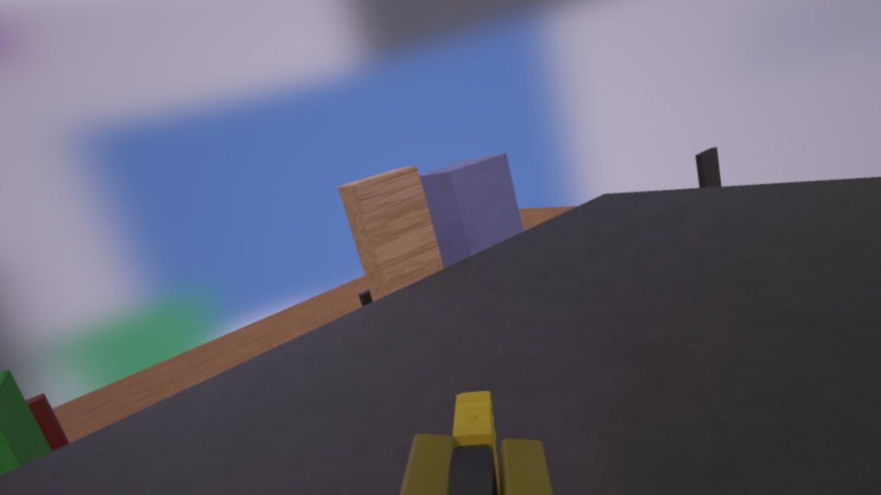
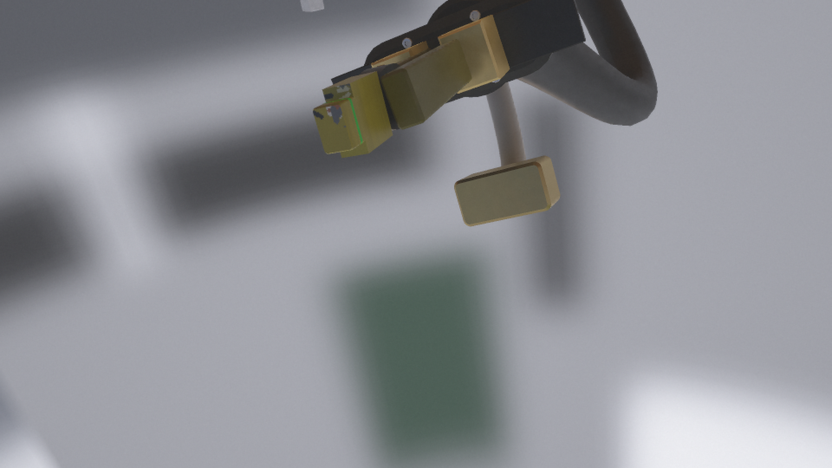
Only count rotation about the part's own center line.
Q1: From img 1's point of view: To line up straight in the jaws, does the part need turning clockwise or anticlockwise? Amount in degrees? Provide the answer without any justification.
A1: Clockwise, 7.7°
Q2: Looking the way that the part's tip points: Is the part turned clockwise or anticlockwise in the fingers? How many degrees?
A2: Anticlockwise, 7.7°
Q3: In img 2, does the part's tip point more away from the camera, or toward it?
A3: Toward
